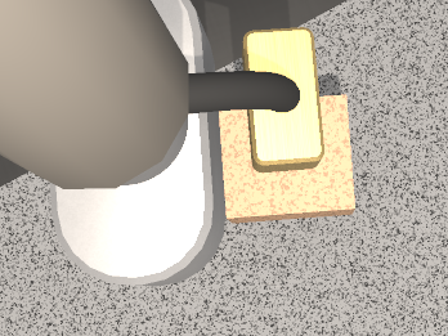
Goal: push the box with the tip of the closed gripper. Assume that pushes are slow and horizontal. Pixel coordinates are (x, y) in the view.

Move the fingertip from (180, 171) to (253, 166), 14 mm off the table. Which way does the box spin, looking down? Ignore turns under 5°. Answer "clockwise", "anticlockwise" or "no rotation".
no rotation
